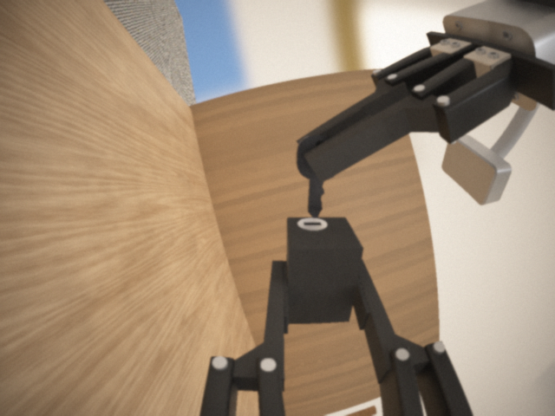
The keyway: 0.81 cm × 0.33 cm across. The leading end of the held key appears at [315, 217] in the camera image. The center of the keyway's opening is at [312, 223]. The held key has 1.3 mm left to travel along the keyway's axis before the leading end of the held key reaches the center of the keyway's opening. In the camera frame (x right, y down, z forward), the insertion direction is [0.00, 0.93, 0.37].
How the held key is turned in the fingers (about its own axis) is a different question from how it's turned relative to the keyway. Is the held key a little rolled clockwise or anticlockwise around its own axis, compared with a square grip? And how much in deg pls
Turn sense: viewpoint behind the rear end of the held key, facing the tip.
Unclear from this view: somewhere between 35° clockwise and 4° clockwise. A closer look or another angle would help.
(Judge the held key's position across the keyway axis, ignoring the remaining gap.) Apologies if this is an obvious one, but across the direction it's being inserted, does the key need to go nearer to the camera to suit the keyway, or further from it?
nearer
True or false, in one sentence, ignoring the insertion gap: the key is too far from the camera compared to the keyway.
True, it is too far from the camera.
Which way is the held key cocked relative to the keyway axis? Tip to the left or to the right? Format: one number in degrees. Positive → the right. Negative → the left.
-1
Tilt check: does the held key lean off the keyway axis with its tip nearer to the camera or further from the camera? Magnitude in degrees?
Nearer, 2°
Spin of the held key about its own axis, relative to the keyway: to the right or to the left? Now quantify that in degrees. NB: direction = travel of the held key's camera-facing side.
Unclear from this view: somewhere between 10° left and 20° right. A closer look or another angle would help.
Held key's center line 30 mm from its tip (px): [318, 153]
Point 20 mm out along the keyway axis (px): [314, 181]
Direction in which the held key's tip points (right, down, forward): [-0.02, 0.94, 0.34]
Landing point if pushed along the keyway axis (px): [314, 219]
